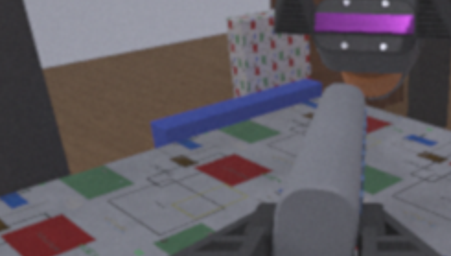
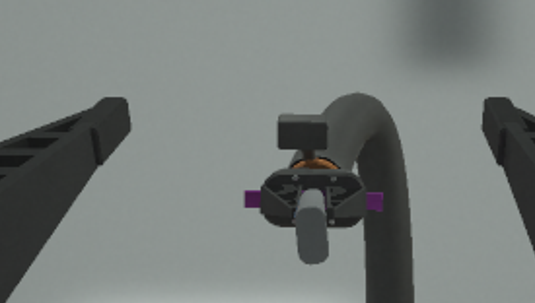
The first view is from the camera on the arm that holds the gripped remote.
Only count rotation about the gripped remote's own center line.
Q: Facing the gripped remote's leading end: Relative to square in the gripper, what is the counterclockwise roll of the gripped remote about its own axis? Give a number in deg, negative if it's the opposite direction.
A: +7

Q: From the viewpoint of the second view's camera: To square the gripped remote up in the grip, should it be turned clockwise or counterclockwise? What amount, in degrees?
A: Clockwise, 7 degrees

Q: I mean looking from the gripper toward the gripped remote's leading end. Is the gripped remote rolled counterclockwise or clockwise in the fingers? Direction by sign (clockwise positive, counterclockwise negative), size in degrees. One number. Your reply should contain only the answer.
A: +7

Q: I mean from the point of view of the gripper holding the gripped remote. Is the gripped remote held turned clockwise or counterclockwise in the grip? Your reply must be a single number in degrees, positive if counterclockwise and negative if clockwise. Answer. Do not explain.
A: -7

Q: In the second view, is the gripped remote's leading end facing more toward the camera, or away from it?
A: Toward
